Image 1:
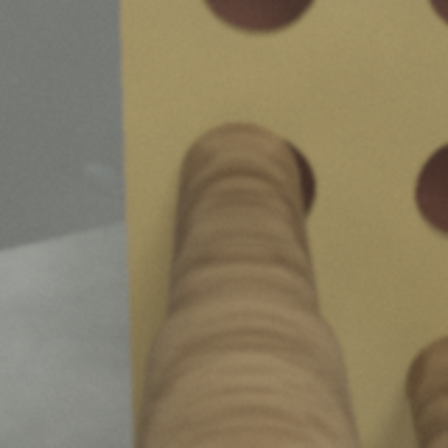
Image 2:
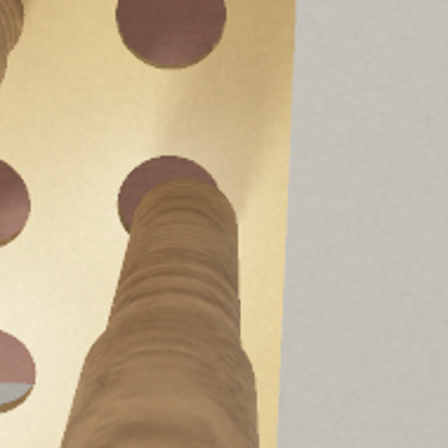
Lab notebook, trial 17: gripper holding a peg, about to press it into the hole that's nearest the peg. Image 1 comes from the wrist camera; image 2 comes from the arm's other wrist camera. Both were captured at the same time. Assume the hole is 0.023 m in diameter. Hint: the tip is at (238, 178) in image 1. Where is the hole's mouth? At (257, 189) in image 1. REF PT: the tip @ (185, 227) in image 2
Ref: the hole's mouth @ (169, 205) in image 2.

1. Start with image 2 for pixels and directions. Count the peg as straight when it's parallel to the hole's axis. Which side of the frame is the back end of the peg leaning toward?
Left
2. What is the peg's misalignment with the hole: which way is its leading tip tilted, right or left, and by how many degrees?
Right, 3 degrees
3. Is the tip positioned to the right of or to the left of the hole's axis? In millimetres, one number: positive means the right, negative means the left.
3.5
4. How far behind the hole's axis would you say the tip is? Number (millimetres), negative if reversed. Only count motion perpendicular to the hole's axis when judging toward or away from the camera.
3.7
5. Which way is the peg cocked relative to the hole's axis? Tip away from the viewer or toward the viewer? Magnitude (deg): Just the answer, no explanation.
away, 2°
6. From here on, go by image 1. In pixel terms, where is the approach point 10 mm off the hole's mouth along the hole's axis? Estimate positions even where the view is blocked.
(256, 208)
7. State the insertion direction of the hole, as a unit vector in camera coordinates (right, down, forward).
[0.02, -0.29, 0.96]
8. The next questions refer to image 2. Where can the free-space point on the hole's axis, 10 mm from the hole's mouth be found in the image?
(168, 222)
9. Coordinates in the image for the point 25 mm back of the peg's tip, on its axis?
(180, 273)
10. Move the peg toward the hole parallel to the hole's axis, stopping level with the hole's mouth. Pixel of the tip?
(185, 220)
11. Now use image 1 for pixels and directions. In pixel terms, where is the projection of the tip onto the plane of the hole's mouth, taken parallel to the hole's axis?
(239, 171)
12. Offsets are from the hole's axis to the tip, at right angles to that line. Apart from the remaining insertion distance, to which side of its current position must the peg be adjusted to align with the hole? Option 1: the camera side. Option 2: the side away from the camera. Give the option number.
2
